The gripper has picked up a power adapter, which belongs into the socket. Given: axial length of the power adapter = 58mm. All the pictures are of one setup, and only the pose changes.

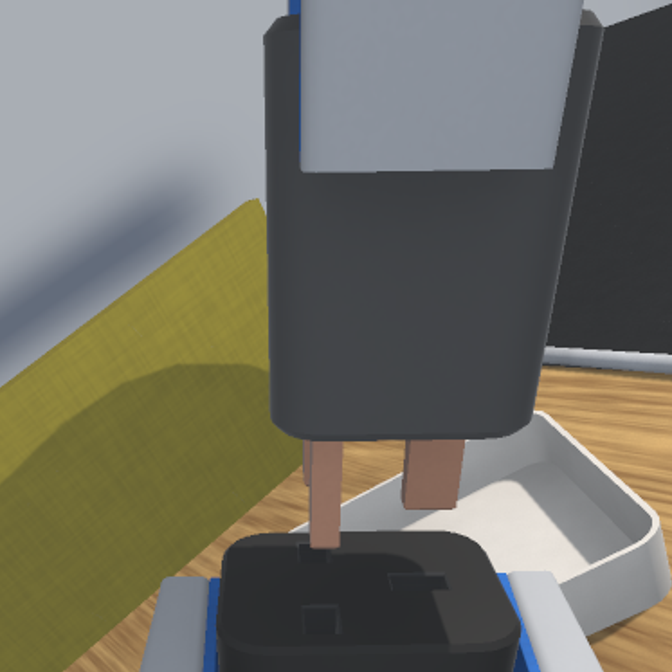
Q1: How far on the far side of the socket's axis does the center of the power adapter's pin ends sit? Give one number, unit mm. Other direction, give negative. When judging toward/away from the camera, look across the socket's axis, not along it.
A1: 0.0
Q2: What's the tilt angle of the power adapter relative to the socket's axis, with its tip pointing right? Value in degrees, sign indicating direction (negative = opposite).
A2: 0
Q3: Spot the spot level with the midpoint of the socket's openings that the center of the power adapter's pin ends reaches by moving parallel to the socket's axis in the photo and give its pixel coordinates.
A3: [374, 582]

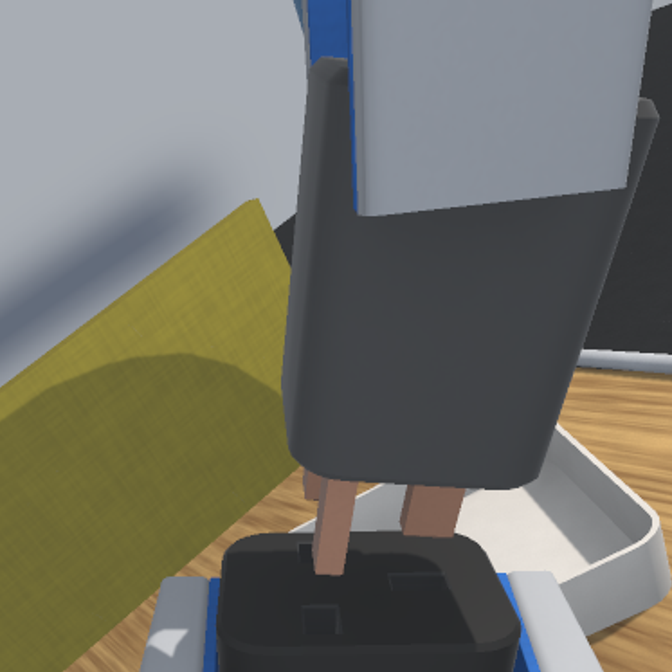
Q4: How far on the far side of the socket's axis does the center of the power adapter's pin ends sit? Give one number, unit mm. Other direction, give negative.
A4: 0.3
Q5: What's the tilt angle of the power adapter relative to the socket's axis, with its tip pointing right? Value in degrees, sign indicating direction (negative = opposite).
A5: -6
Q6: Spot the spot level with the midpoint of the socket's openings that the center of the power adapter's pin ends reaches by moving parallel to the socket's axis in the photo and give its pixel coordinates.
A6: [375, 581]

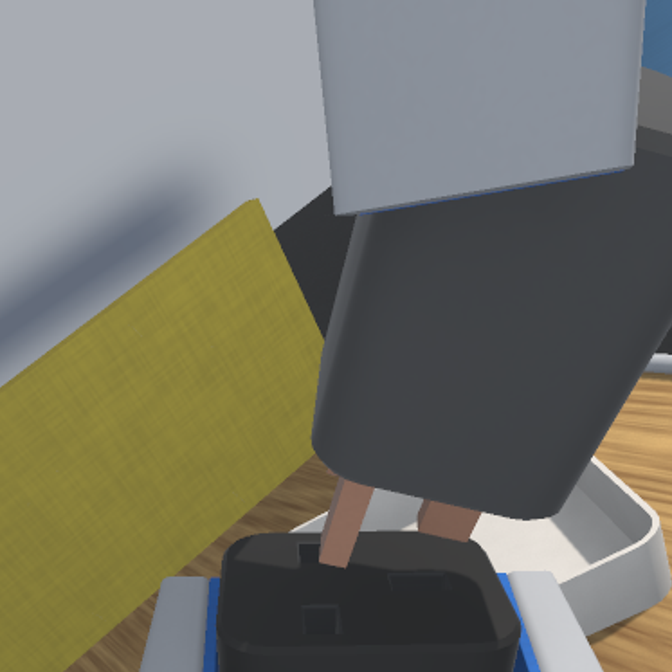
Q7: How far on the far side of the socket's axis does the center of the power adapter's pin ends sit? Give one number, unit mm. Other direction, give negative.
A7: -0.7
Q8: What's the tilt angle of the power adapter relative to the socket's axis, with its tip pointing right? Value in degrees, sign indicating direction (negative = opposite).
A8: -14
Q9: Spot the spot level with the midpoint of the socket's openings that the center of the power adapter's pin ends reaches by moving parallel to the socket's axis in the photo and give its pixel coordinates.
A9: [389, 585]

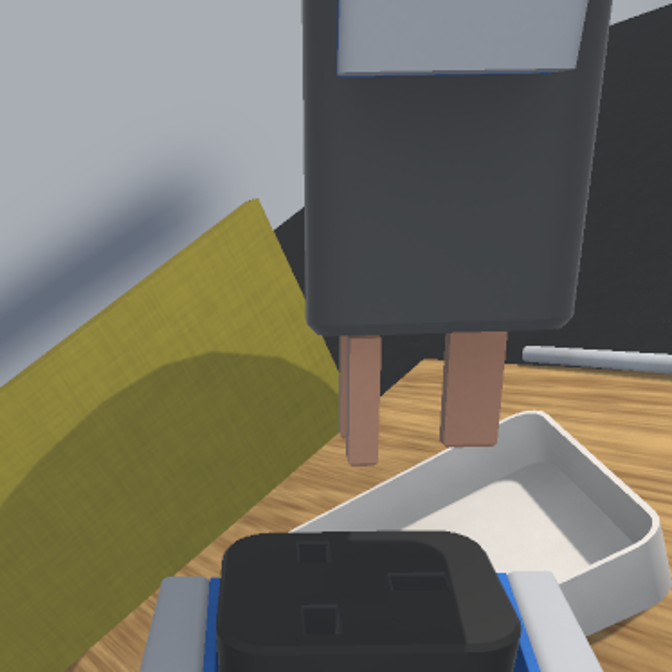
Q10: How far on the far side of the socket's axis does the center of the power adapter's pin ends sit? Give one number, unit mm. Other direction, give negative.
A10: 4.3
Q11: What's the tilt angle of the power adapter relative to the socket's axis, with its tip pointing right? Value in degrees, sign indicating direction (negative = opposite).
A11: 3
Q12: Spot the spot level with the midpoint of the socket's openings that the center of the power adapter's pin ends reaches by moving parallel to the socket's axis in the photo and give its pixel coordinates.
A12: [405, 571]

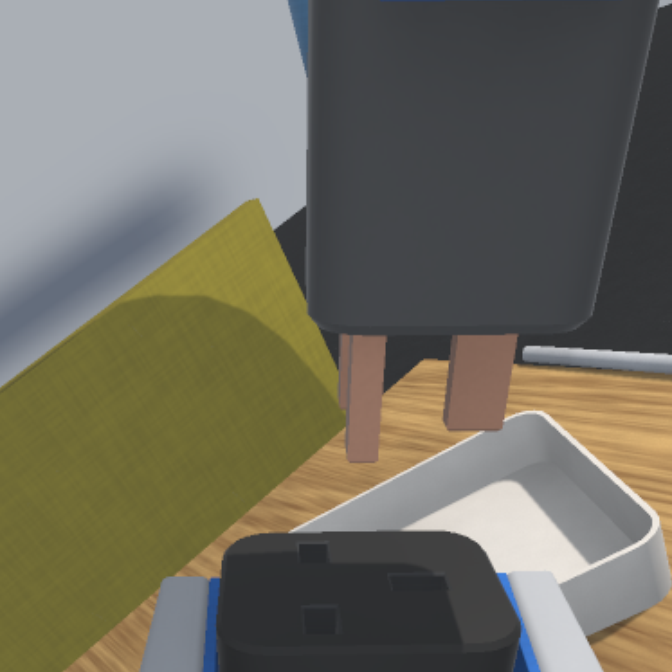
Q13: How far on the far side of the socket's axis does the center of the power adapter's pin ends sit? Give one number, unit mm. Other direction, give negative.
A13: 1.0
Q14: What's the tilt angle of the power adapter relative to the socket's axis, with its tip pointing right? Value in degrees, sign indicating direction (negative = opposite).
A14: 0
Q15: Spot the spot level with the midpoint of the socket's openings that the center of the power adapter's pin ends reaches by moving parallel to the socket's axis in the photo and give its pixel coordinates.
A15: [404, 581]

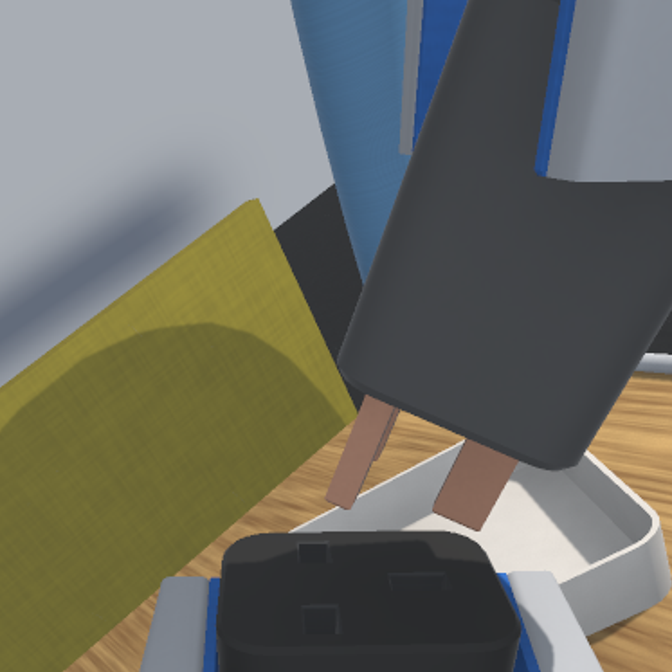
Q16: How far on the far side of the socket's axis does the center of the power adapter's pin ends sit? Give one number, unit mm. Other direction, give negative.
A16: 1.0
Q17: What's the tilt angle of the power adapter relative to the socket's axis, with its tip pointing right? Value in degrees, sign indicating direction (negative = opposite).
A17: -19
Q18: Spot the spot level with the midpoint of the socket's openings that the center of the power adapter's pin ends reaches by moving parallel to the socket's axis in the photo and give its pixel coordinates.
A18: [403, 581]

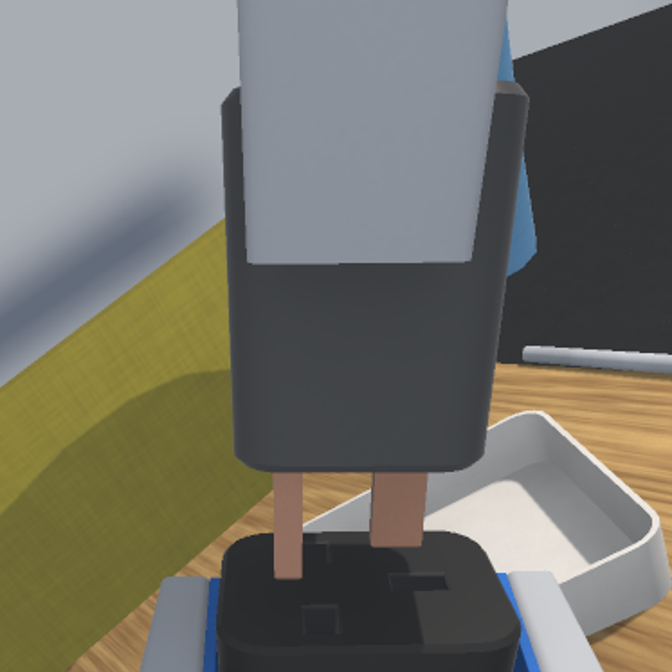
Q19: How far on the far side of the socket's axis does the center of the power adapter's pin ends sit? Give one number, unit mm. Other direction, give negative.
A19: -0.7
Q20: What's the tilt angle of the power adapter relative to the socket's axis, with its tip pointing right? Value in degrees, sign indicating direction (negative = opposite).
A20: 0
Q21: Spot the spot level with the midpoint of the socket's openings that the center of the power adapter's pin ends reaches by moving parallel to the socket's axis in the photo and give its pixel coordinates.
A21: [346, 582]

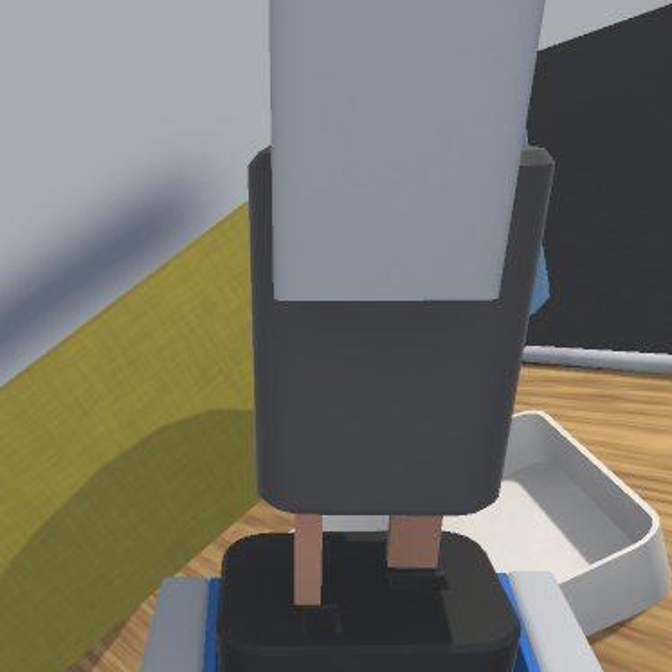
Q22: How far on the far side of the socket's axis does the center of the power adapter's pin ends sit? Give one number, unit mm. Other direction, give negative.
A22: 1.8
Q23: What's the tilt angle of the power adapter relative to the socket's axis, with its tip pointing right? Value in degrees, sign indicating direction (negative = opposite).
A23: 0
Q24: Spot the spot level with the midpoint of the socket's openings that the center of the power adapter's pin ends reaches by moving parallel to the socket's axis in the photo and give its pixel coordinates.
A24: [364, 576]
